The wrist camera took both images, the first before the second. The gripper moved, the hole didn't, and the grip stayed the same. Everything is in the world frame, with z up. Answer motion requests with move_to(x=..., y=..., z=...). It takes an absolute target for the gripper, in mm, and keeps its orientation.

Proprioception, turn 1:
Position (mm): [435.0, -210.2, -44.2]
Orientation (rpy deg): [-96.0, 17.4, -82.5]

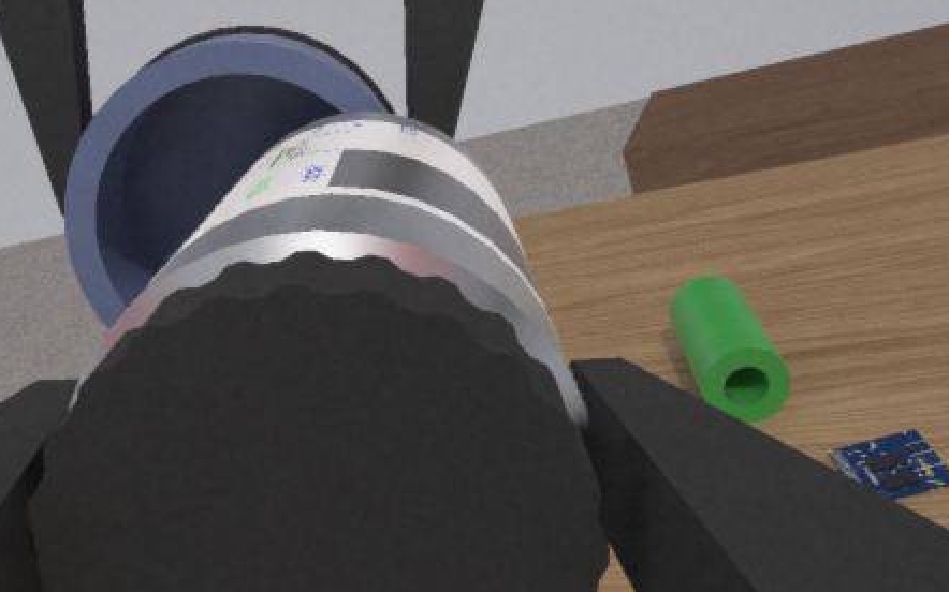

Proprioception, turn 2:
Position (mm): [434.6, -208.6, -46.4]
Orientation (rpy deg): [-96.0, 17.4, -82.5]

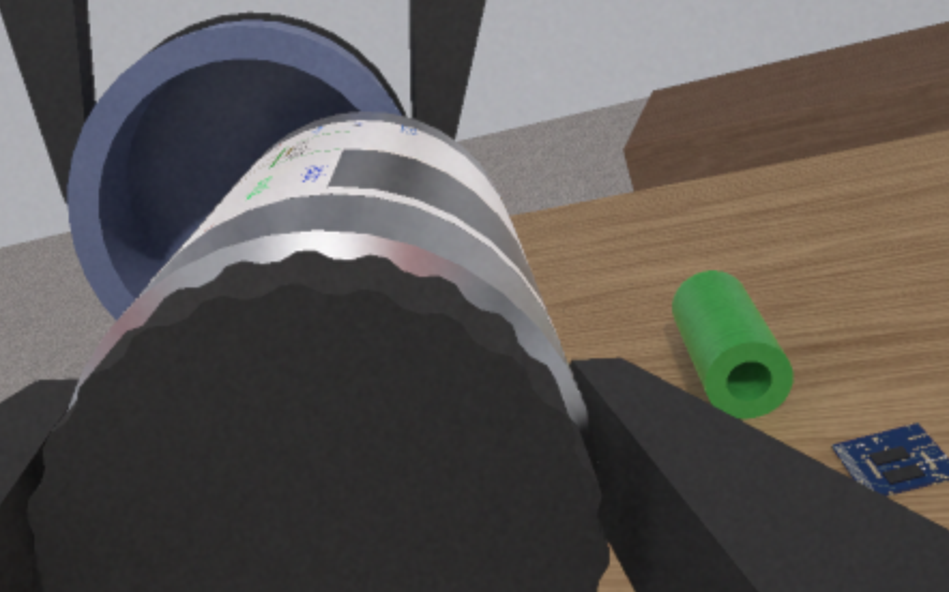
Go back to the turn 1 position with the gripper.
move_to(x=435.0, y=-210.2, z=-44.2)
